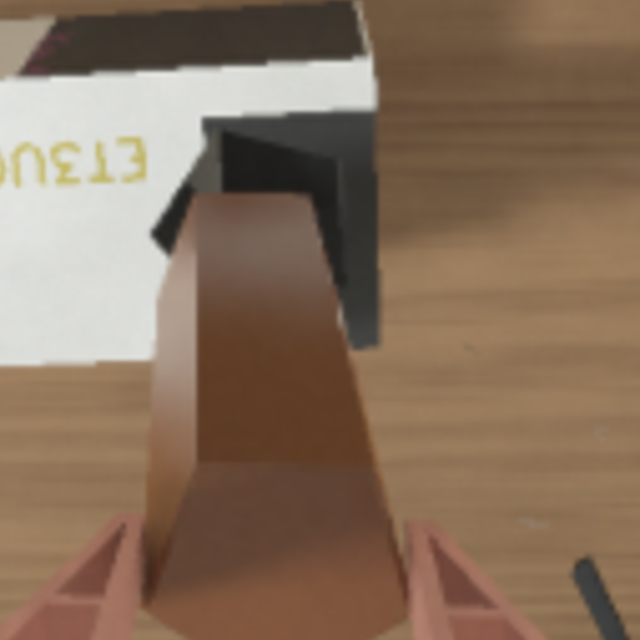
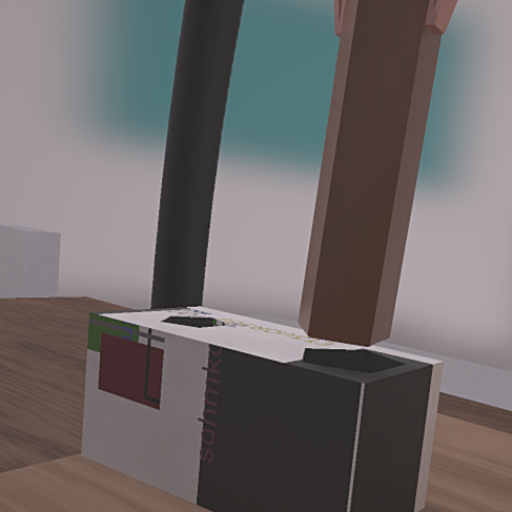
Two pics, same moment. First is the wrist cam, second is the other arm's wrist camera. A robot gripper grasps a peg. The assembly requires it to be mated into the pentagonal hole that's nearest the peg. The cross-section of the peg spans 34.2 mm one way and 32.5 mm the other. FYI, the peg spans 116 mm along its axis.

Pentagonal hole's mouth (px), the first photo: (256, 229)
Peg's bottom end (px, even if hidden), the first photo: (248, 267)
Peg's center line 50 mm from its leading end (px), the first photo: (259, 368)
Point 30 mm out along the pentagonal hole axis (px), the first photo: (254, 282)
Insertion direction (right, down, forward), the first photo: [0.04, -0.40, 0.92]
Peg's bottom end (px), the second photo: (342, 335)
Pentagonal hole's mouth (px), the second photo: (350, 359)
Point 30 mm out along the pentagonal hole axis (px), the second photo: (359, 278)
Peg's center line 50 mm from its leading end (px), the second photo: (364, 196)
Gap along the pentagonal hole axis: 9.0 mm
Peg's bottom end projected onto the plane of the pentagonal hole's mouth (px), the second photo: (339, 359)
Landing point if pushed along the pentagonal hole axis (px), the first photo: (249, 251)
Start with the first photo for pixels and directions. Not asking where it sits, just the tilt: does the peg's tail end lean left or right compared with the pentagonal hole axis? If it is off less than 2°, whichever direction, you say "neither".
Right
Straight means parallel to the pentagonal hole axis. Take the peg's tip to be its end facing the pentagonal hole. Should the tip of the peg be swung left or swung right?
It should be swung right.
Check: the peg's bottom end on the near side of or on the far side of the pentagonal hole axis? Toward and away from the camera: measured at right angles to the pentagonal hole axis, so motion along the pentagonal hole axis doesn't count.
Far side
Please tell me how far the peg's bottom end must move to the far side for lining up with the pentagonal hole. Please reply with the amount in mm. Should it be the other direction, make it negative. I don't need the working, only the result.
-4.6
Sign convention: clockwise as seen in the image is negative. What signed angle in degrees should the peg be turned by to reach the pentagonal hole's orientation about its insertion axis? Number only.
-12
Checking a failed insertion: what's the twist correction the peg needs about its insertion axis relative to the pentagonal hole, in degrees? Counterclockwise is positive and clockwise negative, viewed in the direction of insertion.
-12°
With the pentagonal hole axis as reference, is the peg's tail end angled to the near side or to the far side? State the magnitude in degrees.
Near side, 1°
